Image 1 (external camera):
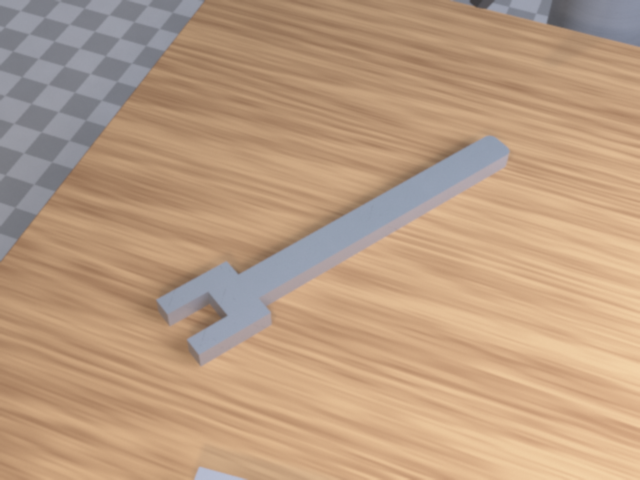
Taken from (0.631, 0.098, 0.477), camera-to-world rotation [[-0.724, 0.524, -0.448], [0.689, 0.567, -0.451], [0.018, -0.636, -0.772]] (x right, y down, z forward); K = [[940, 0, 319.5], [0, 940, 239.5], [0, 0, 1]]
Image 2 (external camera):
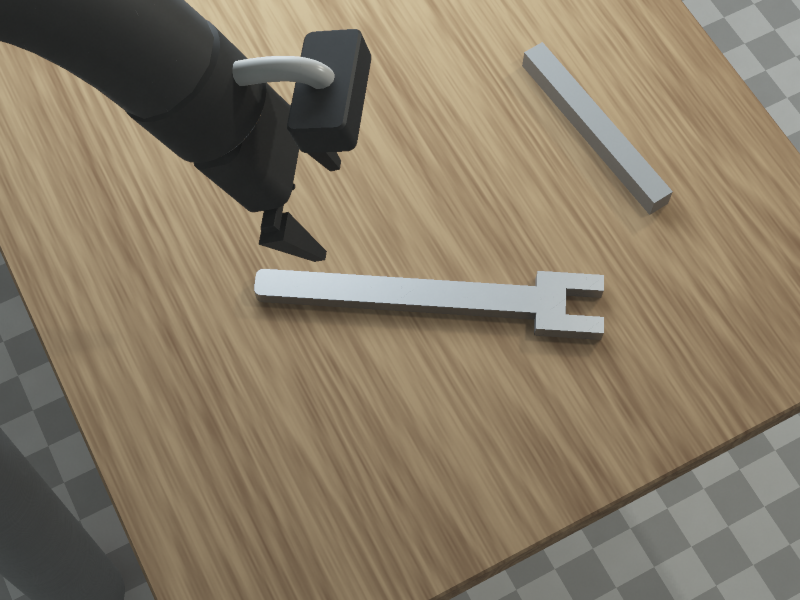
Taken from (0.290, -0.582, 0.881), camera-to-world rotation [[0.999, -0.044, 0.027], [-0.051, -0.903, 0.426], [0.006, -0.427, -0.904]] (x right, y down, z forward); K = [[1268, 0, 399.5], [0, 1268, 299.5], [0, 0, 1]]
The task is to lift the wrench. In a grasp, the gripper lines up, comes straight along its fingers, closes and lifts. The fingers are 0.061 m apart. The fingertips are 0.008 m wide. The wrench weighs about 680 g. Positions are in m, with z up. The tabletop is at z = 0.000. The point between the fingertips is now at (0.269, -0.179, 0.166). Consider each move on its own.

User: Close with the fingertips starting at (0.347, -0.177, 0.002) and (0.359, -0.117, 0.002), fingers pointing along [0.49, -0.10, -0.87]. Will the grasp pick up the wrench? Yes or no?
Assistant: No

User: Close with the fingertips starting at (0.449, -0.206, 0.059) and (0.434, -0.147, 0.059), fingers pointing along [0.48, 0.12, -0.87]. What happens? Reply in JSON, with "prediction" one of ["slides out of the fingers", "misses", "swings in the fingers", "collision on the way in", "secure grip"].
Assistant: {"prediction": "misses"}

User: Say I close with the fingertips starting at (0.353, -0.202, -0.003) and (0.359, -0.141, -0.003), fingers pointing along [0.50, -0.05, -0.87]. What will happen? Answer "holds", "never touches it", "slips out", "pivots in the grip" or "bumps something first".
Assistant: bumps something first
